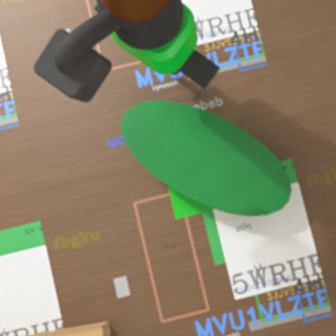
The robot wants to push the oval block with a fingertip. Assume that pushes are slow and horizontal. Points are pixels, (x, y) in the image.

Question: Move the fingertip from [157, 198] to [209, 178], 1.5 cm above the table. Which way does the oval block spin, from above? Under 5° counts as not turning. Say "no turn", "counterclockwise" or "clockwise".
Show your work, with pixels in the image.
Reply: In the image, it goes mostly right.
The center of mass is at [206, 159].
The push's line passes below the center of mass.
Pushing right, below the center of mass, turns it counterclockwise.
Answer: counterclockwise
